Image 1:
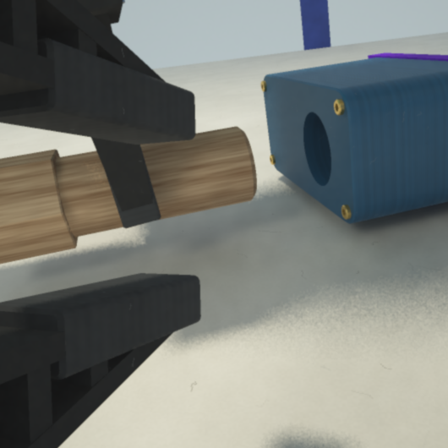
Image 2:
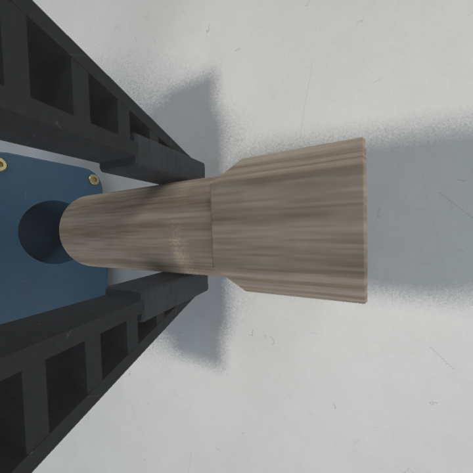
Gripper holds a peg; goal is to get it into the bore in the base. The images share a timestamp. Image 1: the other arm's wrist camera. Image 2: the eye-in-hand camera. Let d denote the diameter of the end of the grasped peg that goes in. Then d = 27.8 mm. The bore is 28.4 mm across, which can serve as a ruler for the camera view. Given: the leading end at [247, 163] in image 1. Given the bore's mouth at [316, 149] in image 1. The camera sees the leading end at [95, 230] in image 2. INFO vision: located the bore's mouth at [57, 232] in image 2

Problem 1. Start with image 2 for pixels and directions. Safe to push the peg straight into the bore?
Yes. It's lined up and straight, so guide it straight in.
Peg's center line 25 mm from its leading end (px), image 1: [180, 175]
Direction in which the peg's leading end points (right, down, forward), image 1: [0.96, -0.21, 0.21]
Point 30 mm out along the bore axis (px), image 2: [99, 230]
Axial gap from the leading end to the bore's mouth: 27 mm
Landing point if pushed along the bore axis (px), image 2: [58, 232]
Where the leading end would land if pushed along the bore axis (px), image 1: [316, 149]
